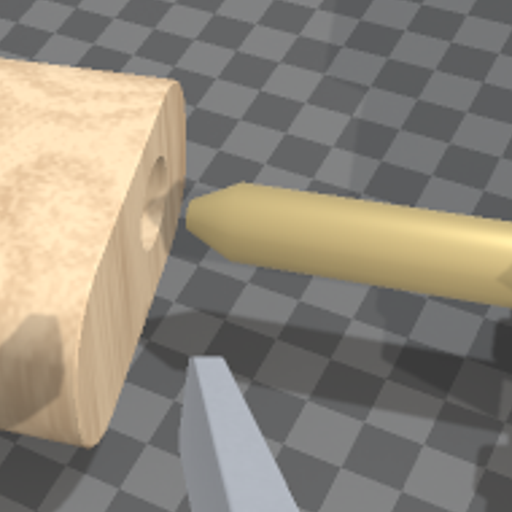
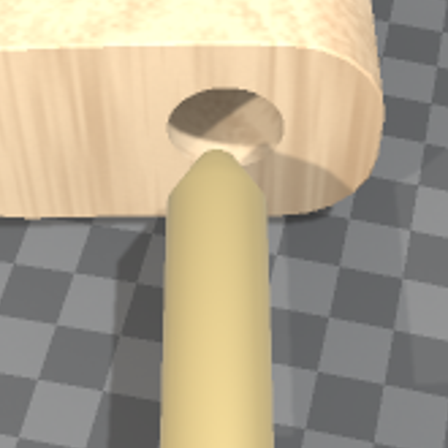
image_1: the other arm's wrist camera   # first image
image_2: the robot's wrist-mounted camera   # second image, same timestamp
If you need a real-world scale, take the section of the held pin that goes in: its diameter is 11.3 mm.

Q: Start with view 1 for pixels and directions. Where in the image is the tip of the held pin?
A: (189,214)

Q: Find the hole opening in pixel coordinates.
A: (154,203)

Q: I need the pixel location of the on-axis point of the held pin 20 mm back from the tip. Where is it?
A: (333,237)

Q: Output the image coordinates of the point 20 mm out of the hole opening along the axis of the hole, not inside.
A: (295,225)

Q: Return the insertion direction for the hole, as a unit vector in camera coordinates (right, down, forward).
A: [-0.93, -0.15, 0.33]

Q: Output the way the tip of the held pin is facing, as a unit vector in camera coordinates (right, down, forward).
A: [-0.93, -0.15, 0.33]

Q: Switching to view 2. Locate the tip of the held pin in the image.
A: (216,161)

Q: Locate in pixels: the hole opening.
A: (225,128)

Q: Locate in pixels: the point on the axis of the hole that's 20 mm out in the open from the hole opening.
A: (226,260)

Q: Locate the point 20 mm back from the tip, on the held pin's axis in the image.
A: (216,300)

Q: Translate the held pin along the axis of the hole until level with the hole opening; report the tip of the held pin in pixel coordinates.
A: (216,128)

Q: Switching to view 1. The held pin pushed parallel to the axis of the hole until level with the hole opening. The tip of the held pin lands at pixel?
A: (152,208)

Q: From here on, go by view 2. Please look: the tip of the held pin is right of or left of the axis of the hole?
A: left

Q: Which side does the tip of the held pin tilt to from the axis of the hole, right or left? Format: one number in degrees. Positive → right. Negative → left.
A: 0

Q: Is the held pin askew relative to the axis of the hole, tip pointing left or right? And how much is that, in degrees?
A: 0°
